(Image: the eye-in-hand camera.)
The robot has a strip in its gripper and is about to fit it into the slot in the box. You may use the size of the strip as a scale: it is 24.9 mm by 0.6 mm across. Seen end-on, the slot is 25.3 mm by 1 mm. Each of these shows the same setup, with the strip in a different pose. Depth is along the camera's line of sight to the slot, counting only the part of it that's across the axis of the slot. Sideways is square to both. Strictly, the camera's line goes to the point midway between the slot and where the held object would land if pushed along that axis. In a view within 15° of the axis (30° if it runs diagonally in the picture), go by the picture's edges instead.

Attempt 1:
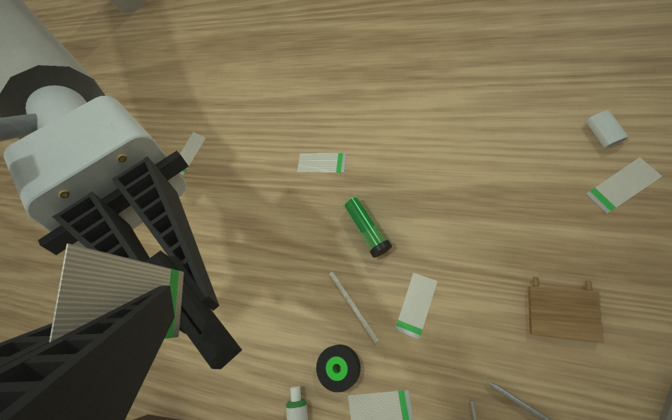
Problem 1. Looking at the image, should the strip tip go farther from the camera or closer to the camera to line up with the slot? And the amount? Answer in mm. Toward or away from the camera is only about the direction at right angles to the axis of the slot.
2.1 mm farther

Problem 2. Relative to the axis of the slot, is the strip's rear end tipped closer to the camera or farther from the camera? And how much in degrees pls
1° farther

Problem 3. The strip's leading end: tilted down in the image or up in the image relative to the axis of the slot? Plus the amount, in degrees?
10° up

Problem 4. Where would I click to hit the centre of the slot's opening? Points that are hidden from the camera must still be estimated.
[183, 310]

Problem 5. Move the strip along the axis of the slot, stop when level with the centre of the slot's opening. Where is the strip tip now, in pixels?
[190, 308]

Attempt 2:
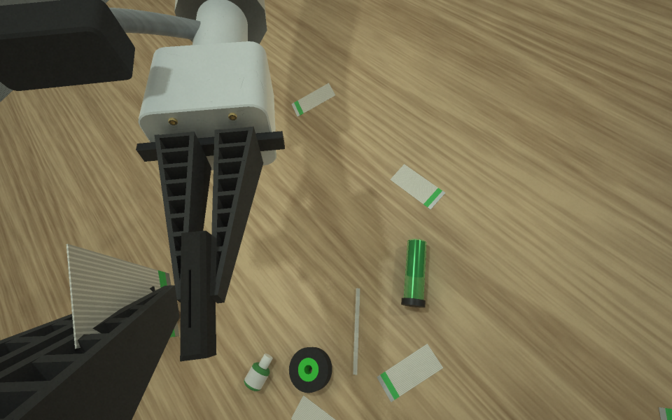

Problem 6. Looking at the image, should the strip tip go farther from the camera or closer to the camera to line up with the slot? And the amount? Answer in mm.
1.1 mm farther

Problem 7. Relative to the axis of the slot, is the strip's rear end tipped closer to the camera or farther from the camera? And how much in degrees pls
0°

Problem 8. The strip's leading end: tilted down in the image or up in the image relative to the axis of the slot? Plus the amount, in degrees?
0°

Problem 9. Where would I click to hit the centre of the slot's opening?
[189, 298]

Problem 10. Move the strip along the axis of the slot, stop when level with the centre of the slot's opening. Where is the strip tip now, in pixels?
[190, 305]

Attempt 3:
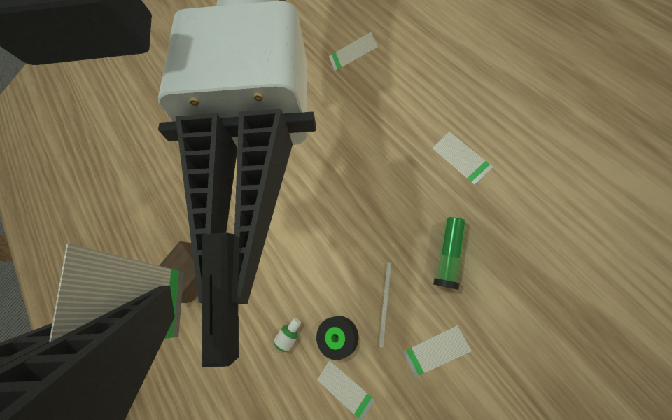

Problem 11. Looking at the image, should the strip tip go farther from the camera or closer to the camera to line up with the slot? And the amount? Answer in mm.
5.6 mm closer

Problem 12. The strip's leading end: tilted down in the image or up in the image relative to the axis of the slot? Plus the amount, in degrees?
8° down

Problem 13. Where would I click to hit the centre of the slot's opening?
[210, 305]

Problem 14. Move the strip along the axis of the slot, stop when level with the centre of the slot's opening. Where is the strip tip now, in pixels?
[196, 299]

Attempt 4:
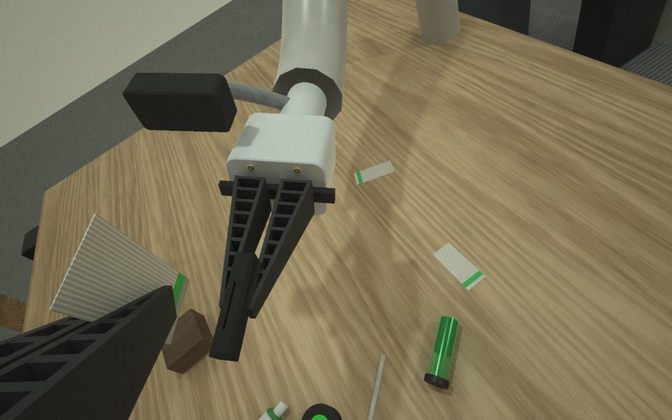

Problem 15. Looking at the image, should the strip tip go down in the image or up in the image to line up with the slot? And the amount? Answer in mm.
14.8 mm up

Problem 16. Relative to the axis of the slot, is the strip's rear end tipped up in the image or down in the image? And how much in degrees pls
1° down

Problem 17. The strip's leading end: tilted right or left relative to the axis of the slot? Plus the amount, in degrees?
0°

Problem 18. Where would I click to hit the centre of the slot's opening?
[229, 304]

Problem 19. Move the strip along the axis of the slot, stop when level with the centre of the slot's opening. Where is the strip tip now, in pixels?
[221, 333]

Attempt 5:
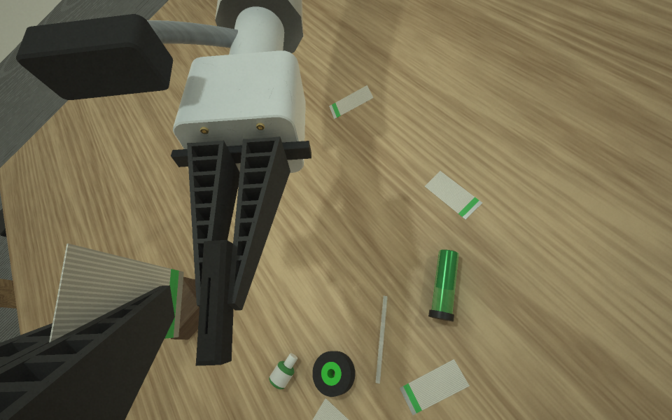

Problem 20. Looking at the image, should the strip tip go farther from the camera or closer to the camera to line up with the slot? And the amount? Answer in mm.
0.0 mm

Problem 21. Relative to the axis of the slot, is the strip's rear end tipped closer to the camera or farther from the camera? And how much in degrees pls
0°

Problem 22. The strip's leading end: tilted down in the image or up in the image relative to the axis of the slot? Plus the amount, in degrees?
0°

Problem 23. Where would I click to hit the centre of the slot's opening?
[207, 305]

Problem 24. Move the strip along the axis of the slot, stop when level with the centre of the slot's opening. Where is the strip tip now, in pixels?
[207, 305]

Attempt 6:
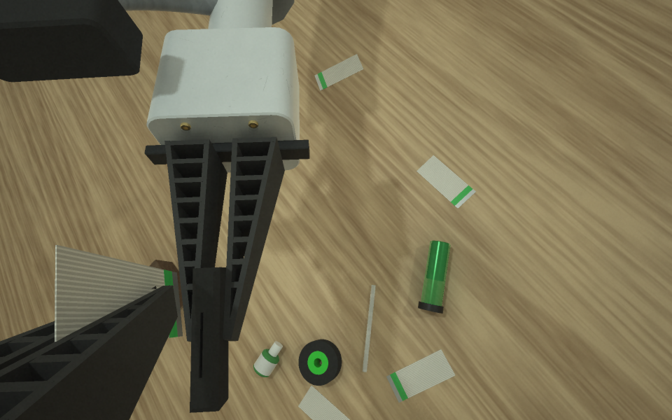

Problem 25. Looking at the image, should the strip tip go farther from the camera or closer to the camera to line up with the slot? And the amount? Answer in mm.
0.4 mm closer

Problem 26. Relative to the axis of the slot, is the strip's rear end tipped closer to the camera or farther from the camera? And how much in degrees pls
2° farther

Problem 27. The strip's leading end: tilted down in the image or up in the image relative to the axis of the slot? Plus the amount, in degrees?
8° down

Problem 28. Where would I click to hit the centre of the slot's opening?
[201, 345]

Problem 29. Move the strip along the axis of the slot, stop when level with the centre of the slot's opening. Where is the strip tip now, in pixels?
[186, 302]

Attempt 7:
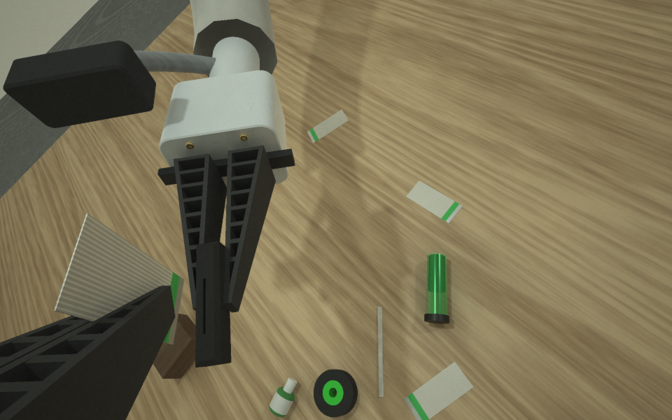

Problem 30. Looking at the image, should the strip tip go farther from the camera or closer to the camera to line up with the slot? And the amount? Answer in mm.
2.3 mm farther

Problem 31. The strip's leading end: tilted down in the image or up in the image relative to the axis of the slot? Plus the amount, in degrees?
6° down

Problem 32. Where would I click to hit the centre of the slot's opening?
[204, 305]

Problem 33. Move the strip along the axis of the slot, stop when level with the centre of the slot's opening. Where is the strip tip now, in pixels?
[204, 317]

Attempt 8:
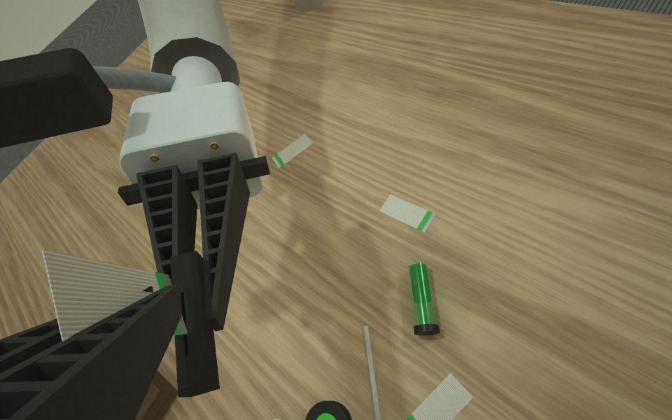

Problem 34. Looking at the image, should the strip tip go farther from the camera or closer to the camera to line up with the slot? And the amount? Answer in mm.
4.1 mm closer

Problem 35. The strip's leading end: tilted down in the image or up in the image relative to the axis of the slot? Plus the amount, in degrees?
12° up

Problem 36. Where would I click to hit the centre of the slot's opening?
[184, 322]

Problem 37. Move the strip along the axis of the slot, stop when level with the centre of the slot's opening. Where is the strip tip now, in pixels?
[183, 307]
